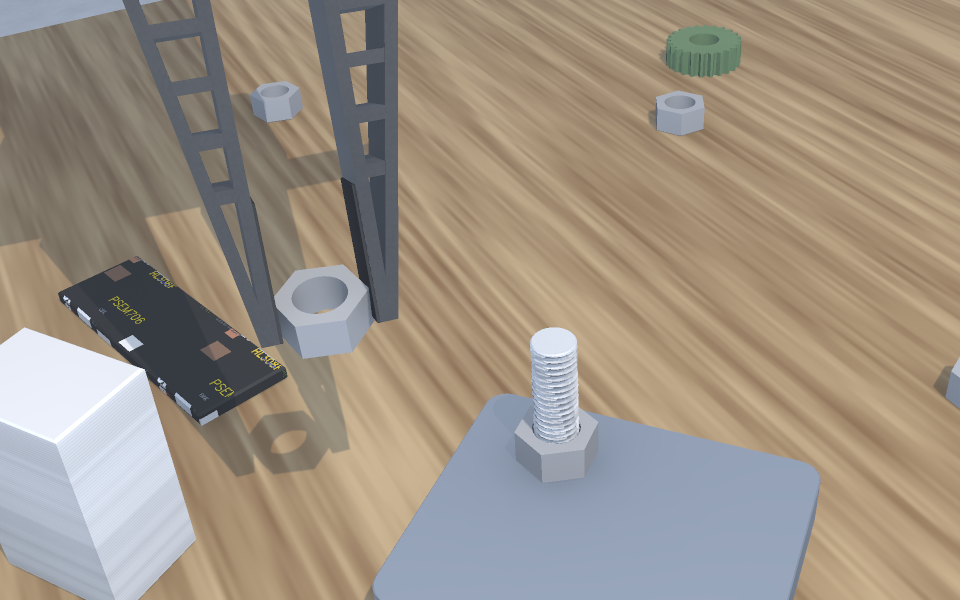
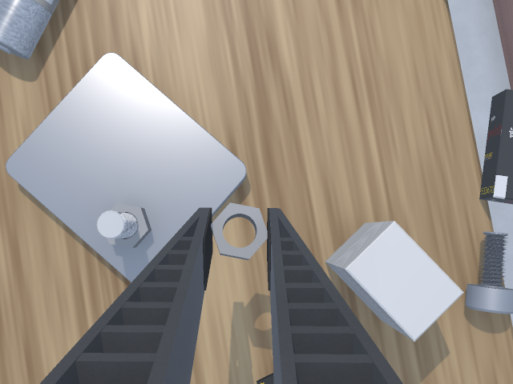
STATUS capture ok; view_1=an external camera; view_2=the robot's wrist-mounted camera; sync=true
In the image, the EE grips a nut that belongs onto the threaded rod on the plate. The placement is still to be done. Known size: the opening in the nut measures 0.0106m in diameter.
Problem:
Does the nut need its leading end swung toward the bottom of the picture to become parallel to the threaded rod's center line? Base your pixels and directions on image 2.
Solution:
No
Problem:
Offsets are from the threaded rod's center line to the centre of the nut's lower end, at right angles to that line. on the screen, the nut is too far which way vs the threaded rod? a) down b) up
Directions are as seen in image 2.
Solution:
a
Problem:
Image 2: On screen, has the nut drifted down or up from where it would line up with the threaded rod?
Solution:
Down
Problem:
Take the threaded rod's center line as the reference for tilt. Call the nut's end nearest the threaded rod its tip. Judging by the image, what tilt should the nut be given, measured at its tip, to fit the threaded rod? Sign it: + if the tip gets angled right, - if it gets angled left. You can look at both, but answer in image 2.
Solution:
2.1°
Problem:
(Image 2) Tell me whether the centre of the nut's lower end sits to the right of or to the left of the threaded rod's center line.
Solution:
Right
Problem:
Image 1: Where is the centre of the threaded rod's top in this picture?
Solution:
(553, 340)
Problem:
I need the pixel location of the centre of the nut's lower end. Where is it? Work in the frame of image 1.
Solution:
(327, 327)
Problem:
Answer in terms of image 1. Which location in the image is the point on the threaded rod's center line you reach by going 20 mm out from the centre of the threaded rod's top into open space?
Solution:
(550, 259)
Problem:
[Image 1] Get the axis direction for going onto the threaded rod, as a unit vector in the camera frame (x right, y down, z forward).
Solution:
[0.06, 0.81, 0.58]
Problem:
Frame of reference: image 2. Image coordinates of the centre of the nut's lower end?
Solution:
(239, 233)
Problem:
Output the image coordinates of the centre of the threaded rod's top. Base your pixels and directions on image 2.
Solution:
(110, 224)
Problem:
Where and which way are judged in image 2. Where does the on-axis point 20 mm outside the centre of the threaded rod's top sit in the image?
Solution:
(95, 223)
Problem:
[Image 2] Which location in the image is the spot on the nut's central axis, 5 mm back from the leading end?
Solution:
(239, 231)
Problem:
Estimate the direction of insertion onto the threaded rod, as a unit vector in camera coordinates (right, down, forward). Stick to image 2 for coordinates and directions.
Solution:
[-0.02, 0.07, 1.00]
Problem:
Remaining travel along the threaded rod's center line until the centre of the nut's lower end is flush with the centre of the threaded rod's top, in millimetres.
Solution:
14.1 mm
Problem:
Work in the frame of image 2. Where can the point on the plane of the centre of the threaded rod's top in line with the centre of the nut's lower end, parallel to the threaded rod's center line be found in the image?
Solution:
(239, 233)
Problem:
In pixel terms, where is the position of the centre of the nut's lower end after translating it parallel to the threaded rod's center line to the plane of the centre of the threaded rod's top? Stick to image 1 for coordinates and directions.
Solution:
(337, 384)
